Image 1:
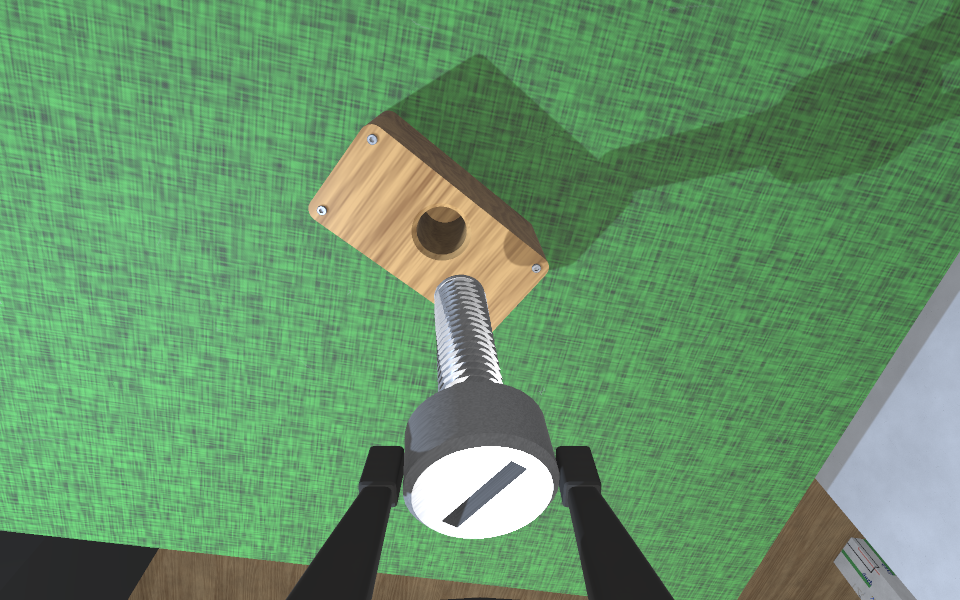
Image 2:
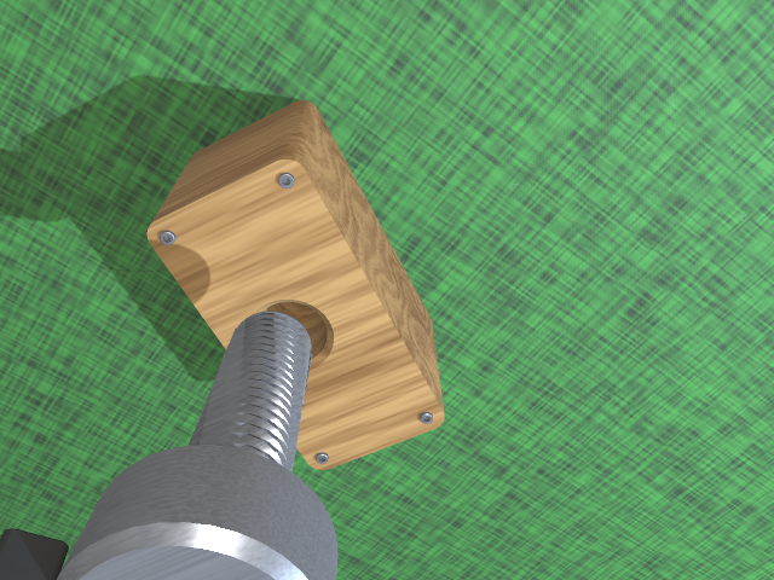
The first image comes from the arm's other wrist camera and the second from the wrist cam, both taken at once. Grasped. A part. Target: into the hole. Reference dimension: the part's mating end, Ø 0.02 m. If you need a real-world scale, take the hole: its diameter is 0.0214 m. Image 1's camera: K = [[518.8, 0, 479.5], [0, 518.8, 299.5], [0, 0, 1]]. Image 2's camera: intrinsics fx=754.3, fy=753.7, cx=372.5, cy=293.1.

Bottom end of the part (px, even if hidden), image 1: [459, 295]
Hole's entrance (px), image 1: [441, 232]
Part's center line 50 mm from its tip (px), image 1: [469, 382]
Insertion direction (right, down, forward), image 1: [-0.04, -0.43, 0.90]
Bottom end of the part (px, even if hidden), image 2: [272, 346]
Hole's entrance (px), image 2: [289, 337]
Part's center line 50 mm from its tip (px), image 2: [237, 468]
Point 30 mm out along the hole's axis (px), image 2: [278, 402]
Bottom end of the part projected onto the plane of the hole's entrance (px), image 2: [284, 285]
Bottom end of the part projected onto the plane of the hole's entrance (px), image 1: [459, 266]
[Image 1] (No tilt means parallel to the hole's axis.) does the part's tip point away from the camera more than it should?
no
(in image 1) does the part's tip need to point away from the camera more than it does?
yes
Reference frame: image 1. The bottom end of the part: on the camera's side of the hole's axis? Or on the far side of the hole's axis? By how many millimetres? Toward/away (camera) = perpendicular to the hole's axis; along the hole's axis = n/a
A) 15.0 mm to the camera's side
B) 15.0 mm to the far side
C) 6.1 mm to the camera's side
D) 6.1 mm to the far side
B
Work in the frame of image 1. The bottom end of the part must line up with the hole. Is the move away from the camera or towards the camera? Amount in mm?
Towards, 15.0 mm
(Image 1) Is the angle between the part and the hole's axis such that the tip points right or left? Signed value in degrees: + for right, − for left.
-4
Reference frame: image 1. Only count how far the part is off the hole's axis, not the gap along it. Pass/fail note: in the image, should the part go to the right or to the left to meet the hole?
To the left
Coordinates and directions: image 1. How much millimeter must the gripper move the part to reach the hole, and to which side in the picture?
8.5 mm to the left
